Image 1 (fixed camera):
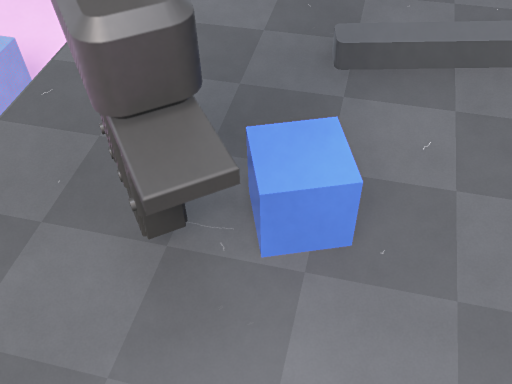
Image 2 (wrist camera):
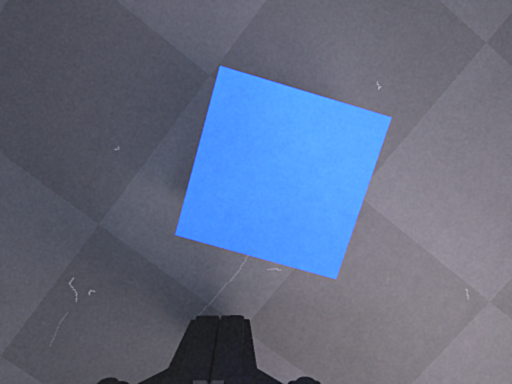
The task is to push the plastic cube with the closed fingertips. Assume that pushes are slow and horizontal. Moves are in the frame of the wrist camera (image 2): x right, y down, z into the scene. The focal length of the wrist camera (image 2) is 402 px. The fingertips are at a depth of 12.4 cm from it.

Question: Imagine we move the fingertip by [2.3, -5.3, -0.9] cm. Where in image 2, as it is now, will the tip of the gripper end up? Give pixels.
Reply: [297, 170]

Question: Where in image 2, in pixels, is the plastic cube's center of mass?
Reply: [275, 167]

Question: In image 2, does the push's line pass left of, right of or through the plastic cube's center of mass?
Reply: Right of it

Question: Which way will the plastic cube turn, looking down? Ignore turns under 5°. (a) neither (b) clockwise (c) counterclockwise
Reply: c

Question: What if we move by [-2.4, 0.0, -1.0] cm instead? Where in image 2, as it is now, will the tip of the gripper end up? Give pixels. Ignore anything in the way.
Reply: [132, 357]

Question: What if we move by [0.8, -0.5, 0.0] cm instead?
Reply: [246, 326]
